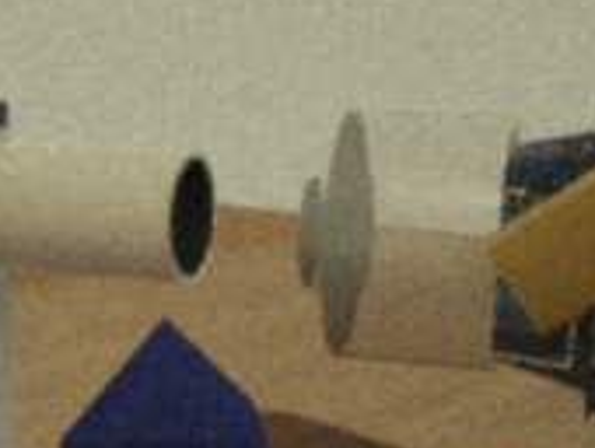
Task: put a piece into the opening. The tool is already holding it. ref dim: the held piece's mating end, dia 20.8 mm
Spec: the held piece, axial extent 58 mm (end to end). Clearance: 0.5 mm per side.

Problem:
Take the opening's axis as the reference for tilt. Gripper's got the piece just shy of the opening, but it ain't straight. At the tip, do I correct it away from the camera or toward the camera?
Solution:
Away
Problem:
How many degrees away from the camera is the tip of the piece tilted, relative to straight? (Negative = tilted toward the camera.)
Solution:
-4°
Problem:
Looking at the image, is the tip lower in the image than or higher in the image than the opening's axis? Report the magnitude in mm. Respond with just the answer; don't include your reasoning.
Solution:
lower, 1 mm
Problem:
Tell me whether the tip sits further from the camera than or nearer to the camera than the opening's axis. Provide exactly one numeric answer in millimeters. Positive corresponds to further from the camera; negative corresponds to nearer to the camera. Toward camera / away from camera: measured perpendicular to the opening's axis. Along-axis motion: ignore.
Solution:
-4
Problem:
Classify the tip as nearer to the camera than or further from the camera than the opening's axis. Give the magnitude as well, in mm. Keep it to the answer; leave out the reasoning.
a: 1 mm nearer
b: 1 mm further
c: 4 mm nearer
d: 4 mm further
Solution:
c
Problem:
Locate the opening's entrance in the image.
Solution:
[193, 217]
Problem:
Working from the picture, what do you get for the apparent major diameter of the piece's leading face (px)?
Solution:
115 px
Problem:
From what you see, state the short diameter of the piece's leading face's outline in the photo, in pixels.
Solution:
24 px
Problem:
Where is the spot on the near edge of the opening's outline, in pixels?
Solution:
[170, 216]
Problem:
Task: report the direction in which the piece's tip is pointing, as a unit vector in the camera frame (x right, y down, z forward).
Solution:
[-0.95, -0.08, 0.32]
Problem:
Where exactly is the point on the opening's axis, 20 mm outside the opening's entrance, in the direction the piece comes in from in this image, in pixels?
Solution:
[298, 225]
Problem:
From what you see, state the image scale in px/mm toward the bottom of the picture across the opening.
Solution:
5.5
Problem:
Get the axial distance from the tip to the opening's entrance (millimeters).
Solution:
23 mm
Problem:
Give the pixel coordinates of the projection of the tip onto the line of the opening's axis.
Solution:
[317, 226]
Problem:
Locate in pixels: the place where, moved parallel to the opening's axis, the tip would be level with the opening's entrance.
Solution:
[184, 221]
